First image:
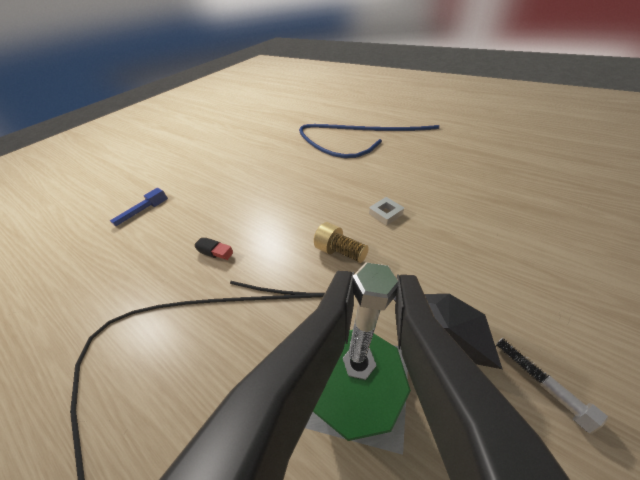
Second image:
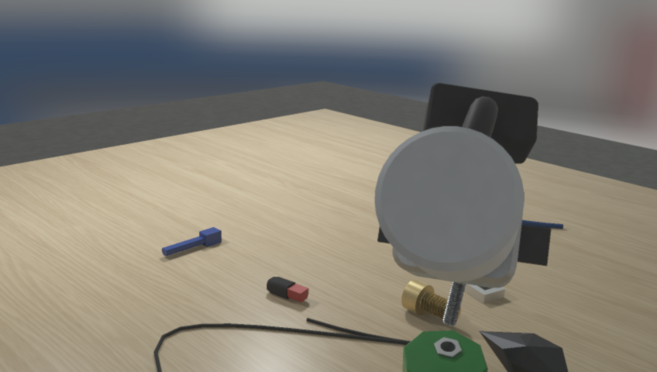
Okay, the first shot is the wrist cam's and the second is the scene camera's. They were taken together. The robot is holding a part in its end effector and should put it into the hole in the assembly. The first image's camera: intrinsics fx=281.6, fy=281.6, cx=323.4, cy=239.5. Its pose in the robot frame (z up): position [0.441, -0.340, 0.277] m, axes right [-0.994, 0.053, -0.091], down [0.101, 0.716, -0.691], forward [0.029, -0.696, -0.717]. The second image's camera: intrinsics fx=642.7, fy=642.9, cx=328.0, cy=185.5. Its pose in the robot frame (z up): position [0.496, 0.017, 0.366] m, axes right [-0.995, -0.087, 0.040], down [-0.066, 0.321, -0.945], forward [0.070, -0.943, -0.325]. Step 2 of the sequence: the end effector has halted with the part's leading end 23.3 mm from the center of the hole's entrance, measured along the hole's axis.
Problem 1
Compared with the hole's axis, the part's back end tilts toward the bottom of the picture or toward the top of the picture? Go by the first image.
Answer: Up

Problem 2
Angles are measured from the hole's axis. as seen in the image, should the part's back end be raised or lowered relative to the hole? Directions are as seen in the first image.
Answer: it should be lowered.

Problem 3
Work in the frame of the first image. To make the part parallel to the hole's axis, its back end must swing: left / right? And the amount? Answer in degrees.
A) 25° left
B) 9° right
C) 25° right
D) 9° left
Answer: D

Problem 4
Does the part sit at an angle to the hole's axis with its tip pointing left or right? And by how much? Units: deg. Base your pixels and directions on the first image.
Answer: Left, 9°

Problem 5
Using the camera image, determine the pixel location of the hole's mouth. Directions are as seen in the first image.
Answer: [359, 361]

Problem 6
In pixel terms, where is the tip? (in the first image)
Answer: [357, 354]

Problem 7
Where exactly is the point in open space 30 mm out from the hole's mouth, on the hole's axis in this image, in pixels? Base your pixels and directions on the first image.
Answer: [357, 351]

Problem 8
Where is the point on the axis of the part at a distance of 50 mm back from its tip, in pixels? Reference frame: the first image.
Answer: [370, 303]

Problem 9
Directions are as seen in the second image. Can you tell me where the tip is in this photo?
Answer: [449, 322]

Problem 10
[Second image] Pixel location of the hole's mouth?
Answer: [447, 346]

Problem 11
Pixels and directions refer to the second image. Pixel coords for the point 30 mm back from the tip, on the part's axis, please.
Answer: [458, 286]

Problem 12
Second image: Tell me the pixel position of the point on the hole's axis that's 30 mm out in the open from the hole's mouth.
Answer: [450, 315]

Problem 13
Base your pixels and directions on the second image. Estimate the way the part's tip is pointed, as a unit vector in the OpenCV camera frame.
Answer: [-0.16, 0.94, 0.31]

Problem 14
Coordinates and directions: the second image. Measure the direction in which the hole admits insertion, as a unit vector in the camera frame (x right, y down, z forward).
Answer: [0.03, 0.87, 0.49]

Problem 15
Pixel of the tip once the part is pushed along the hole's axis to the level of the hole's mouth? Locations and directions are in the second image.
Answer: [447, 346]

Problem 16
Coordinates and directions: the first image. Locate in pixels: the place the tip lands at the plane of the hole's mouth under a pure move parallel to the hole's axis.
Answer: [358, 361]

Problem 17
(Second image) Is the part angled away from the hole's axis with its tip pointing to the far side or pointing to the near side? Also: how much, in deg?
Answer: Near side, 13°

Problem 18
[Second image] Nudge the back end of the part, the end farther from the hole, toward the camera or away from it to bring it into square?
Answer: Toward the camera
